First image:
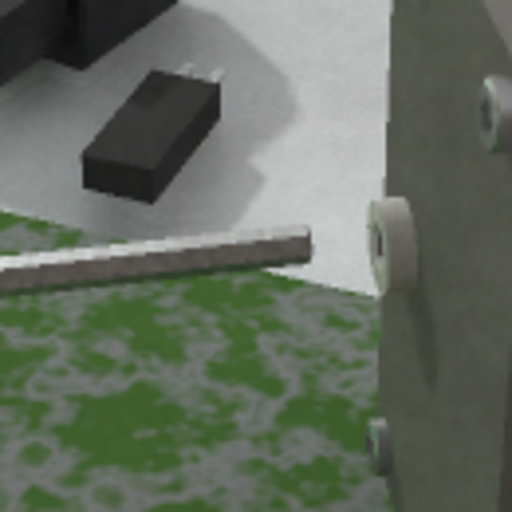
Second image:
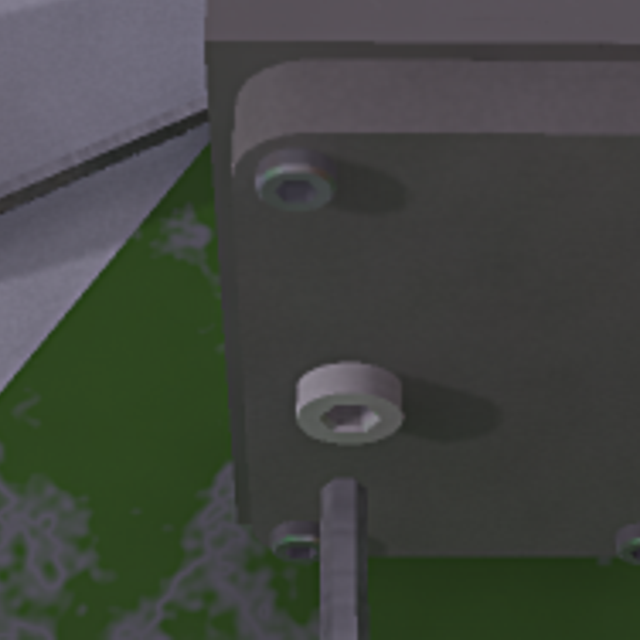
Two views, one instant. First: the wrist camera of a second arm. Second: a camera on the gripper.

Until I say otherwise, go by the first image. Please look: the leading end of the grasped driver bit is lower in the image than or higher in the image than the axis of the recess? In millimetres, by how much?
higher, 1 mm
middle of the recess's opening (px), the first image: (377, 247)
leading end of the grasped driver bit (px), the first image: (309, 243)
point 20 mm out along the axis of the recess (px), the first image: (192, 267)
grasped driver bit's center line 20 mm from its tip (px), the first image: (122, 264)
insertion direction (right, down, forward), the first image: [0.99, -0.11, 0.09]
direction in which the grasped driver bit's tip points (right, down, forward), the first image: [0.99, -0.11, 0.09]
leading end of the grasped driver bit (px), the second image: (344, 486)
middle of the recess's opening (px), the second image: (349, 419)
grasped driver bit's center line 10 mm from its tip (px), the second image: (344, 594)
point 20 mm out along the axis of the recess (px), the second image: (350, 630)
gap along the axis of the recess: 7 mm
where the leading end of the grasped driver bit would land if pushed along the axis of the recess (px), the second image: (344, 413)
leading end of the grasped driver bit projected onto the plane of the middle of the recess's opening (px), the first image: (376, 236)
